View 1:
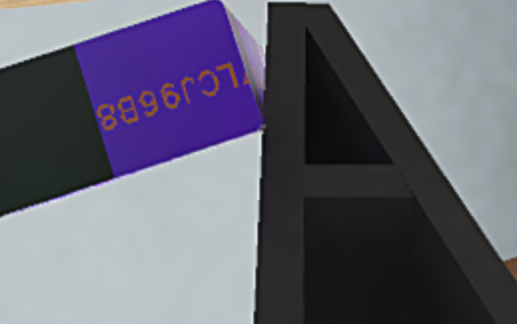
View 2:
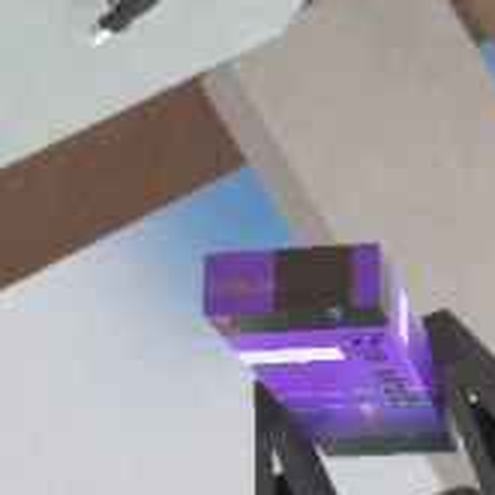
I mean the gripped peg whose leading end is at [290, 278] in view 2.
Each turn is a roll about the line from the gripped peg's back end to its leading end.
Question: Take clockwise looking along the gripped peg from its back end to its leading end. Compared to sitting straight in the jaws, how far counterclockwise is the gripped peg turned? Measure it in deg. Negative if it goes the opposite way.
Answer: 18

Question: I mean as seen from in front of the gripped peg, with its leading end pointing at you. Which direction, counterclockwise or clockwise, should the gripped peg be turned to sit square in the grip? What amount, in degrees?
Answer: Counterclockwise, 18°
